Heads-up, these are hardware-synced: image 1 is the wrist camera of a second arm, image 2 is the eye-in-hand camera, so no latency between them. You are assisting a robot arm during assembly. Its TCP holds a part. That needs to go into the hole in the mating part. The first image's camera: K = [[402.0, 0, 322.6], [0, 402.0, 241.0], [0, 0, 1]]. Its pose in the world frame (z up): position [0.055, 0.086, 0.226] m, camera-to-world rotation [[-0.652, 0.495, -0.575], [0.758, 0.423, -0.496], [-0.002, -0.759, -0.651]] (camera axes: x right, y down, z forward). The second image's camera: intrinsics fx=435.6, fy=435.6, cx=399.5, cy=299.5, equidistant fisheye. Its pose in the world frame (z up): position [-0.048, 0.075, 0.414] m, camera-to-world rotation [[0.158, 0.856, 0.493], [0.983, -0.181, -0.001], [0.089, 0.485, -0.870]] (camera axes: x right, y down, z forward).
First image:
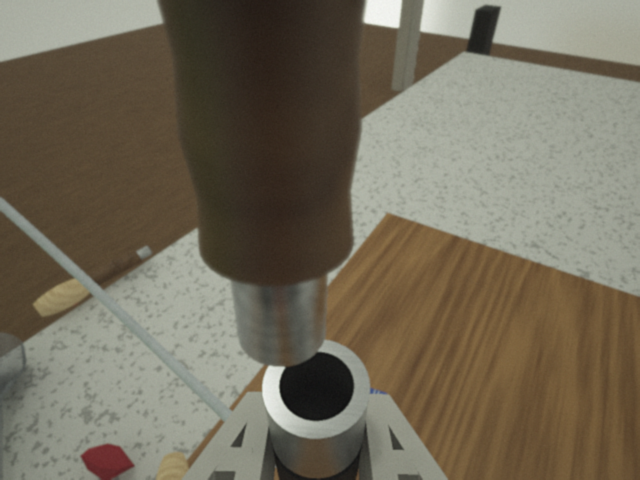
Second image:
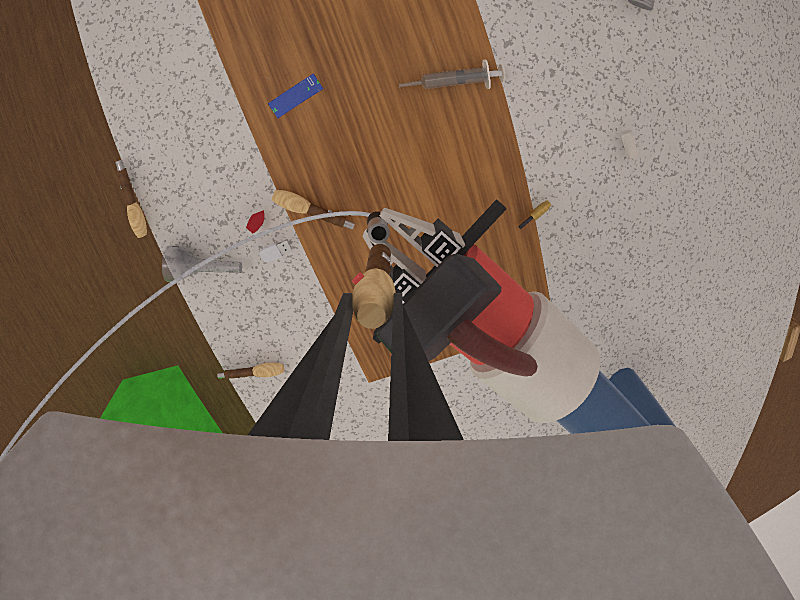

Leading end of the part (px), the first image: (282, 333)
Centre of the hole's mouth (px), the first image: (316, 383)
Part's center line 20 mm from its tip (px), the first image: (270, 96)
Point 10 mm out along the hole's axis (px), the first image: (315, 330)
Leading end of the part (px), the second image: (380, 248)
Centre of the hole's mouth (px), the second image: (378, 233)
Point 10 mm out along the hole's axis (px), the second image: (379, 239)
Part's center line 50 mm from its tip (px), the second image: (376, 282)
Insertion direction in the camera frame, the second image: [-0.09, -0.48, 0.87]
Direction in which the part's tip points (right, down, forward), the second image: [0.00, -0.40, 0.92]
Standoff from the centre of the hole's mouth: 13 mm
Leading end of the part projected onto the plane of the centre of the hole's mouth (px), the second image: (379, 239)
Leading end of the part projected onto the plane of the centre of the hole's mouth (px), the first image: (290, 408)
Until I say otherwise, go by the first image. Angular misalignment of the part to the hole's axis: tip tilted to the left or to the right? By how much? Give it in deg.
Left, 1 degree
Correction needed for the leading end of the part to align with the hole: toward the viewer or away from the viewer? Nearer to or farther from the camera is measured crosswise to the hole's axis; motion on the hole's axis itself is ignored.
Away
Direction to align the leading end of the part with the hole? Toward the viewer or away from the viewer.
Away
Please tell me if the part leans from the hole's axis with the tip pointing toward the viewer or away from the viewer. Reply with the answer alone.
Toward
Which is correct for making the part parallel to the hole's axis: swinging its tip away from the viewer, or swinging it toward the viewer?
Away
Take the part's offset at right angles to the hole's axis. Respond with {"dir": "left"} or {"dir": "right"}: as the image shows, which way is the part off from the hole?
{"dir": "left"}
